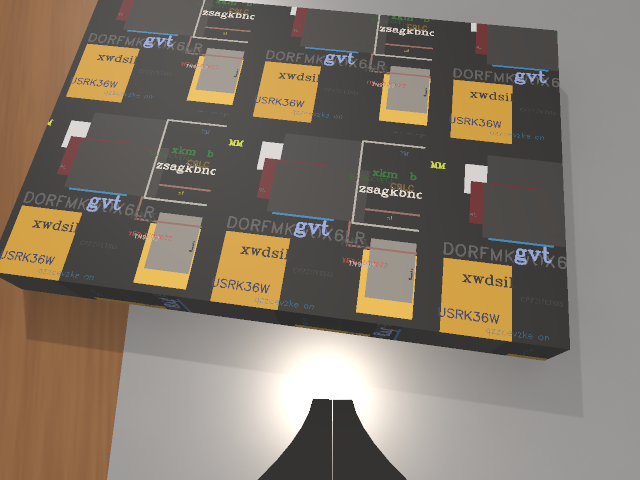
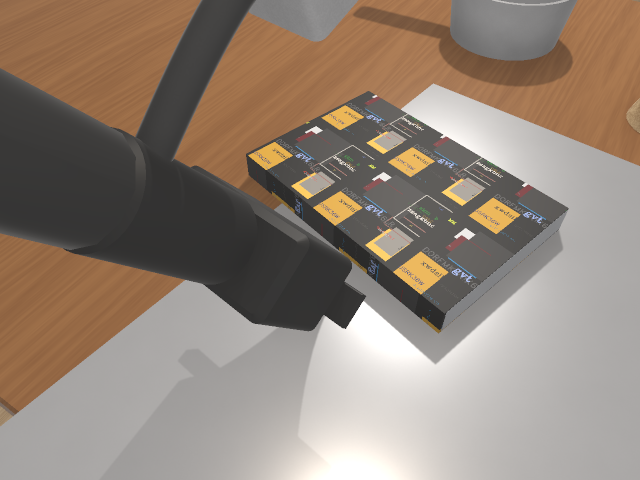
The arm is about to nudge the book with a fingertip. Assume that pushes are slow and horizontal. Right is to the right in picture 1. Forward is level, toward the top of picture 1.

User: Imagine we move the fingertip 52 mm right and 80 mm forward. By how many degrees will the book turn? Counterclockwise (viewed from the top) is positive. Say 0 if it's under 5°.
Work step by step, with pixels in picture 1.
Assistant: The push goes from (332, 413) to (466, 191).
In picture 1, it goes mostly up.
The center of mass is at (299, 155).
The push's line passes right of the center of mass.
Pushing up, right of the center of mass, turns it counterclockwise.
Answer: 29
